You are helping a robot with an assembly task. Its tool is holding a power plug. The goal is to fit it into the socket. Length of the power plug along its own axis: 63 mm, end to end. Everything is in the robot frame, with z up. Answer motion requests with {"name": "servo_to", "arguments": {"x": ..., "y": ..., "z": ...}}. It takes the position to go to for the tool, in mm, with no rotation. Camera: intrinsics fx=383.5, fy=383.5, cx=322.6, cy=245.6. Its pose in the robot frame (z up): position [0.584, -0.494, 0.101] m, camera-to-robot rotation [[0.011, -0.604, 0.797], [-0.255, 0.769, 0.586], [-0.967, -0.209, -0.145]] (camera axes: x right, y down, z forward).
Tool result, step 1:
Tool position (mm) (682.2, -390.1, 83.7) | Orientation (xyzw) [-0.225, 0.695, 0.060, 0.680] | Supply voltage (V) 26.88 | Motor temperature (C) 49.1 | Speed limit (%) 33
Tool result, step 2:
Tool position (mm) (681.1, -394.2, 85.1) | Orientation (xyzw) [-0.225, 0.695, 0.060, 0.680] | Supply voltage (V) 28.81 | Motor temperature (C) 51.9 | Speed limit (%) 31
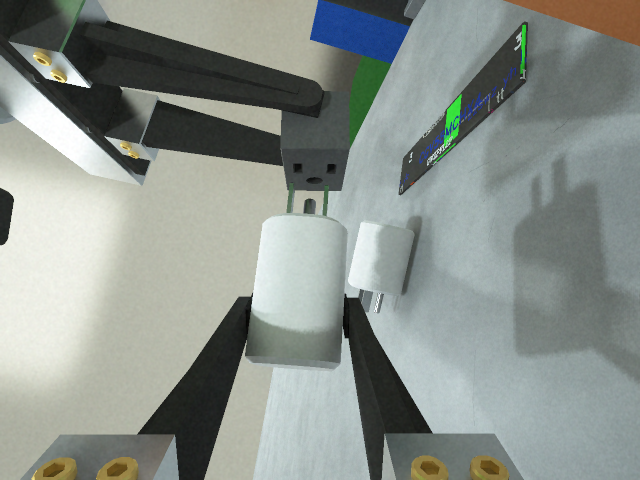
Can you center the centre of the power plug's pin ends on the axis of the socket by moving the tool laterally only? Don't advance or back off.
{"name": "servo_to", "arguments": {"x": 681.9, "y": -393.6, "z": 83.2}}

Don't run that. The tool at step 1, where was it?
(682.2, -390.1, 83.7)
